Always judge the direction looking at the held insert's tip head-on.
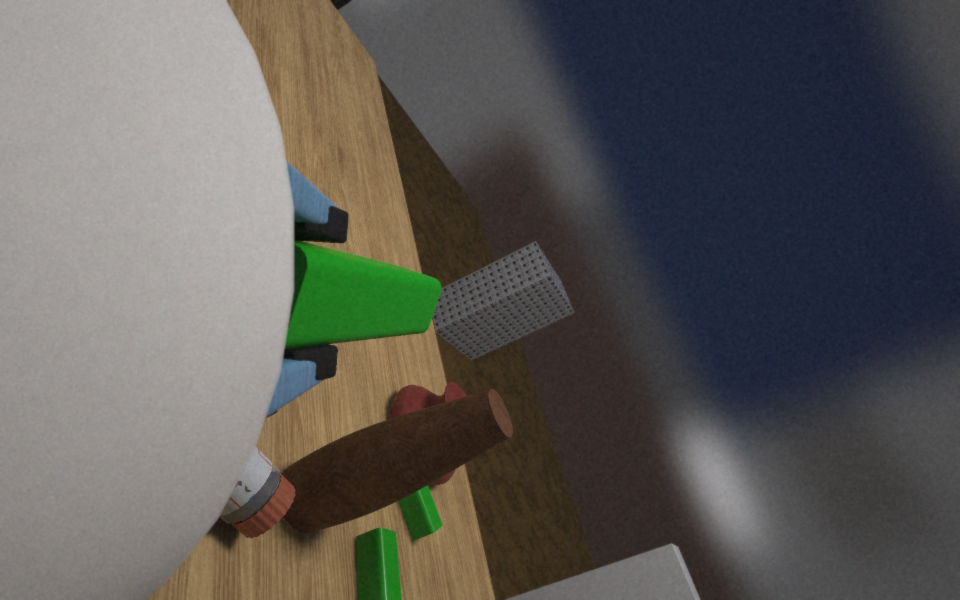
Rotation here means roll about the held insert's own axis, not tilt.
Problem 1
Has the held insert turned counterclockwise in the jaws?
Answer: yes

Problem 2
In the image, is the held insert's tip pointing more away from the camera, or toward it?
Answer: away

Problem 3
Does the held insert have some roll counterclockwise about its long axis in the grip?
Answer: yes
